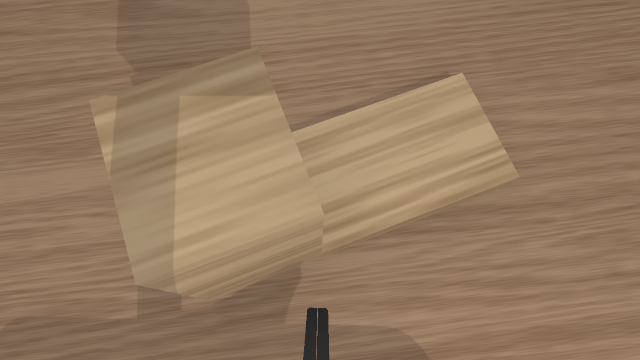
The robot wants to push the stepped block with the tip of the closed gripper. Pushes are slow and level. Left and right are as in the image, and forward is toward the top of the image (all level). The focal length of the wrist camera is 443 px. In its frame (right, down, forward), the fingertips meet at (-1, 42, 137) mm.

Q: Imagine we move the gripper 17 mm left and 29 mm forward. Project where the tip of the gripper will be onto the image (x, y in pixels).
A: (265, 225)

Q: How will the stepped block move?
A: It slides, and turns clockwise by about 10° (seen from above).
